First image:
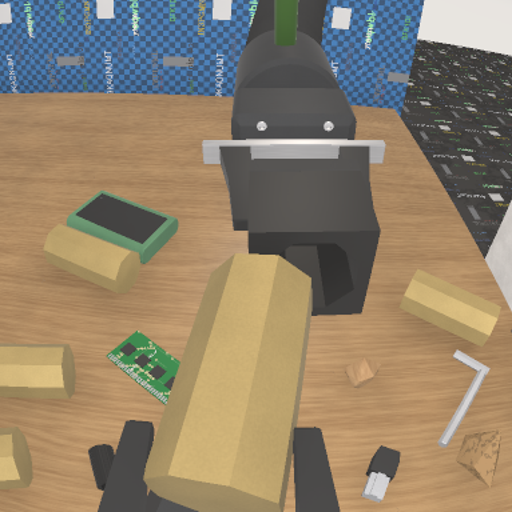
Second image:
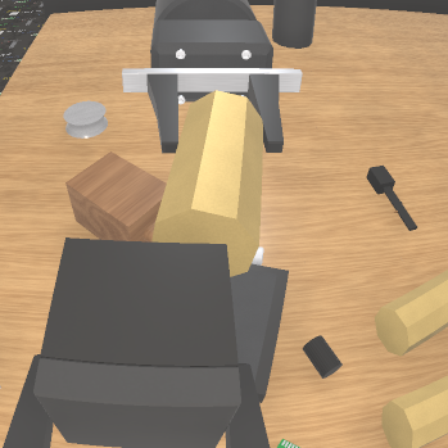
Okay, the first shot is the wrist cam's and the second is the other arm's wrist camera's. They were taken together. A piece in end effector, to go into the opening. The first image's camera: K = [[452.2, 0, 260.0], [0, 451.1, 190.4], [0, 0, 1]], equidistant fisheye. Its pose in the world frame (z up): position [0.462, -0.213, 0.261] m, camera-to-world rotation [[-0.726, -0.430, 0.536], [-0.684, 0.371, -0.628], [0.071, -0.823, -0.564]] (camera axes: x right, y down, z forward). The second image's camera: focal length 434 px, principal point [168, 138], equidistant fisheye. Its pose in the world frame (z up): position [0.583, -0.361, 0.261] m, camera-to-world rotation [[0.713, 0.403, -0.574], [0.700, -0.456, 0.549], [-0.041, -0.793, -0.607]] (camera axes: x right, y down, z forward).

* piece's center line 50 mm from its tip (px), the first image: [231, 423]
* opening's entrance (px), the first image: [310, 277]
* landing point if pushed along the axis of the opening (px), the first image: [261, 266]
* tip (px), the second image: [203, 248]
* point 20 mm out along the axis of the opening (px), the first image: [315, 320]

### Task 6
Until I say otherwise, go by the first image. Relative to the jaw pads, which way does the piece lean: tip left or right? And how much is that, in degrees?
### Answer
right, 10°

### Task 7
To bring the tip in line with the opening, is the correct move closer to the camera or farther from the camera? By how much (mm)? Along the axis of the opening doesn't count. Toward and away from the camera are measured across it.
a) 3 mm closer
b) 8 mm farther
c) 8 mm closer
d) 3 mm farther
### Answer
b

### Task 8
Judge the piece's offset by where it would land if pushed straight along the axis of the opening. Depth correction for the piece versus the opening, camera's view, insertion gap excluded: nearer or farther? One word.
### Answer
farther
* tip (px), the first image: [262, 290]
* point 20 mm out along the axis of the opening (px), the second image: [148, 239]
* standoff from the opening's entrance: 11 mm
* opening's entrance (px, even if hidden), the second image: [145, 287]

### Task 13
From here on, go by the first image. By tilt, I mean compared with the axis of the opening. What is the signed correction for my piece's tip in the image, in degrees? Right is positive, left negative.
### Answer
-10°

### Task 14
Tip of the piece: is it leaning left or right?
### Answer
Right.
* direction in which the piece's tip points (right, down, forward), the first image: [0.17, -0.58, 0.80]
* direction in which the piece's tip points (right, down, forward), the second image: [-0.19, 0.57, -0.80]

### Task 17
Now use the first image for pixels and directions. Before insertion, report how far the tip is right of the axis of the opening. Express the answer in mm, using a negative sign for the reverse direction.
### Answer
-17

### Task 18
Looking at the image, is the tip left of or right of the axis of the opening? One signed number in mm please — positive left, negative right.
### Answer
+17
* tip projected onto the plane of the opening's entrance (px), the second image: [204, 277]
